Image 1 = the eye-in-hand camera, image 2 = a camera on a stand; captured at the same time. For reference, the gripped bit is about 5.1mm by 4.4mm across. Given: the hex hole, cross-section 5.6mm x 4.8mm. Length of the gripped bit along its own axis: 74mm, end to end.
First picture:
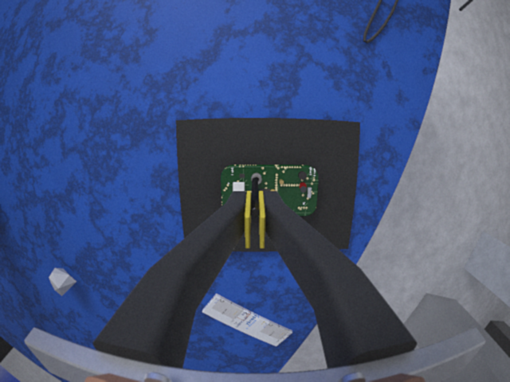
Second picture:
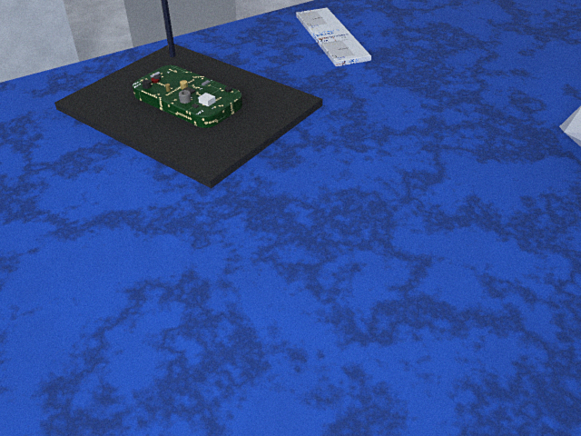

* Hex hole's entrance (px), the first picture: (256, 179)
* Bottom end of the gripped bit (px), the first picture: (254, 180)
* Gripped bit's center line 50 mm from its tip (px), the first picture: (254, 198)
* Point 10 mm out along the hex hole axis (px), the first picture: (256, 182)
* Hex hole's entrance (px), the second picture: (184, 92)
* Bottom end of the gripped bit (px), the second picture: (172, 56)
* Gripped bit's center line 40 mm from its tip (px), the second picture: (164, 5)
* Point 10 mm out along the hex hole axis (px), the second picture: (182, 81)
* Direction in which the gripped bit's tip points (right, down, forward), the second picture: [0.02, 0.75, 0.66]
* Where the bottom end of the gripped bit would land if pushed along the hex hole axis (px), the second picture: (179, 97)
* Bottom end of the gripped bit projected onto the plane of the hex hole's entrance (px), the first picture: (255, 171)

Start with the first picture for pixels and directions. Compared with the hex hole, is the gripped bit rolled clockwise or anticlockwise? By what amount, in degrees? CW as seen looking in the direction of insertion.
Can't tell exactly from this view: probably between 9° clockwise and 34° anticlockwise. A closer look or another angle would help.

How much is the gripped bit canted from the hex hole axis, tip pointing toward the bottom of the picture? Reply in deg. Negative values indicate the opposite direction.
0

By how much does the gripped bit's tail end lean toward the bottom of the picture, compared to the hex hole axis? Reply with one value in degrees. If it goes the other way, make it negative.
0

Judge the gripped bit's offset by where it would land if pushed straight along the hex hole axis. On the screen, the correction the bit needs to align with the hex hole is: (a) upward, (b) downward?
(b) downward

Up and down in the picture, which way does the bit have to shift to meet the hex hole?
Down
